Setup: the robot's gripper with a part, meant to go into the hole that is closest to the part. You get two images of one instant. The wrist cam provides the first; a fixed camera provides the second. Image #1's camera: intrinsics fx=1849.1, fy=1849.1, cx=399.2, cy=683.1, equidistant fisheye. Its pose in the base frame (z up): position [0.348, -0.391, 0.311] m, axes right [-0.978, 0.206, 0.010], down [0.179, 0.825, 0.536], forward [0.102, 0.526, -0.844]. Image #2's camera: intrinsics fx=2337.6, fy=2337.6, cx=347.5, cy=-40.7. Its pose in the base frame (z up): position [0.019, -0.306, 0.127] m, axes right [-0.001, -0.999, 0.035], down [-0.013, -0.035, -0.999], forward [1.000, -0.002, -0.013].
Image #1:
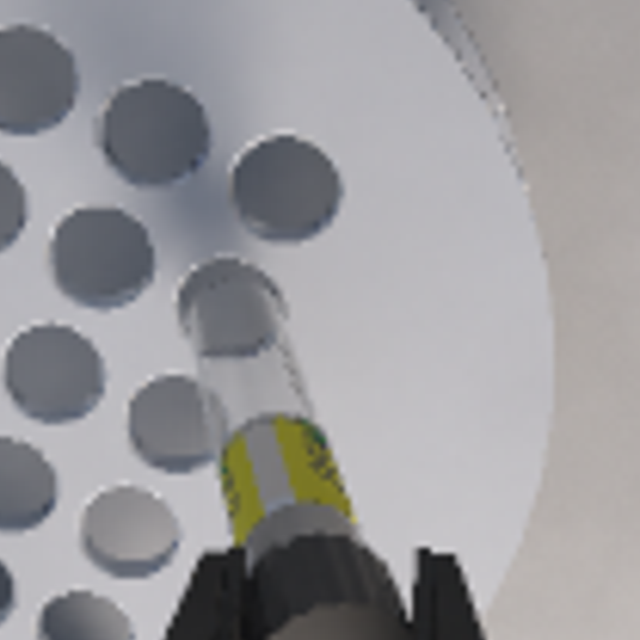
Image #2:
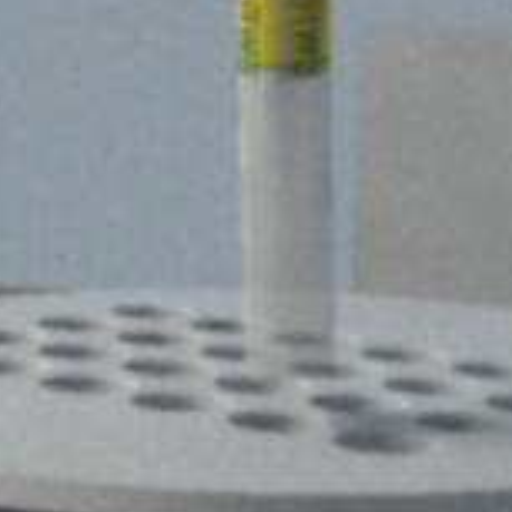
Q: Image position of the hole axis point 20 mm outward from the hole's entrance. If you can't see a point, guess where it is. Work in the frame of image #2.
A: (285, 296)
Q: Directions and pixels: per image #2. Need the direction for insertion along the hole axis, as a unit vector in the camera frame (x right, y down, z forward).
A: [-0.03, 1.00, 0.01]
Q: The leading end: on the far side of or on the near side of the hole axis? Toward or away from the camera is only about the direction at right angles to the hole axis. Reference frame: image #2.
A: near side
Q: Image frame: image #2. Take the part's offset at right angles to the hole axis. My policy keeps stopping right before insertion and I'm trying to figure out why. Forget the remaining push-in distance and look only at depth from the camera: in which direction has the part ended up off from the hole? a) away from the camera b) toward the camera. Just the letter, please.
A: b
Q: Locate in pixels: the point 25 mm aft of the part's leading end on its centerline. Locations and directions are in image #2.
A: (287, 214)
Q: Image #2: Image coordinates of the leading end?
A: (290, 366)
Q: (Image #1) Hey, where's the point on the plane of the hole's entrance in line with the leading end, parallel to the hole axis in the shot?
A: (237, 299)
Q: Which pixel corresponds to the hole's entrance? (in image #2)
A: (281, 421)
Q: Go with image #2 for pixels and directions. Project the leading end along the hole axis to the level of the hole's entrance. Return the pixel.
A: (288, 423)
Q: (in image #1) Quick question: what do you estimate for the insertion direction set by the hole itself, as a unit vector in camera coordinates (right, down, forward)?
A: [-0.01, -0.54, 0.84]
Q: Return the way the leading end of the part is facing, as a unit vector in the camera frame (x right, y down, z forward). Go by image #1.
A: [-0.19, -0.54, 0.82]
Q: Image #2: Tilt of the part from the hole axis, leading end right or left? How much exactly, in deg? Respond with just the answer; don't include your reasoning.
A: 2.9° right
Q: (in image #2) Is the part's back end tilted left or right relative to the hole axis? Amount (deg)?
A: 2.9° left
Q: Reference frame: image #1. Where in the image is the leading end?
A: (233, 321)
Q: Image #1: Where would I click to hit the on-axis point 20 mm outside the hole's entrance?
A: (218, 359)
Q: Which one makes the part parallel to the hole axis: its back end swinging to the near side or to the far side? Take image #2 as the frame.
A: far side
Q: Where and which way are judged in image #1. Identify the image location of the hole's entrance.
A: (228, 309)
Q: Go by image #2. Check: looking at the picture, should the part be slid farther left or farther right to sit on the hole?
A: Farther left
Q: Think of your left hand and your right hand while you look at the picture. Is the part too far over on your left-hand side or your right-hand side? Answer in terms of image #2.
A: It's too far over on the right-hand side.
